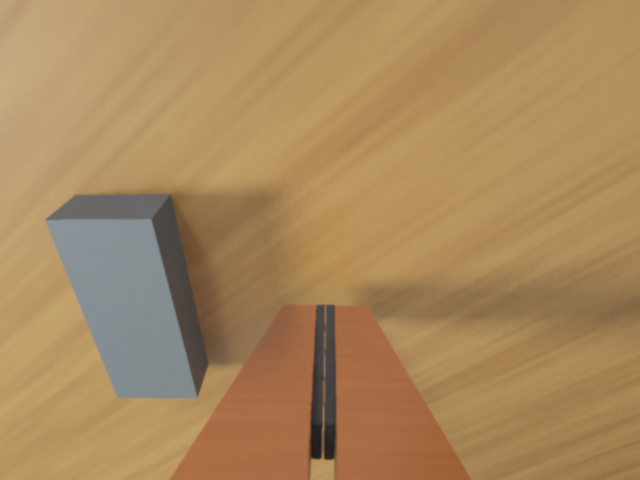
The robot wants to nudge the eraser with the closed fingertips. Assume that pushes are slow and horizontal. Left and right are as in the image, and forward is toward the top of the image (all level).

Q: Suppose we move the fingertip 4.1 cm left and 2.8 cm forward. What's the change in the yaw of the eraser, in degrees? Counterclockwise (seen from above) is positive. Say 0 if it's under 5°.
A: 30

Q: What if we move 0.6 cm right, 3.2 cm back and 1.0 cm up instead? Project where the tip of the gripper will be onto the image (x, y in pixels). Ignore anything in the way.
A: (346, 442)

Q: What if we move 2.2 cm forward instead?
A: (326, 244)
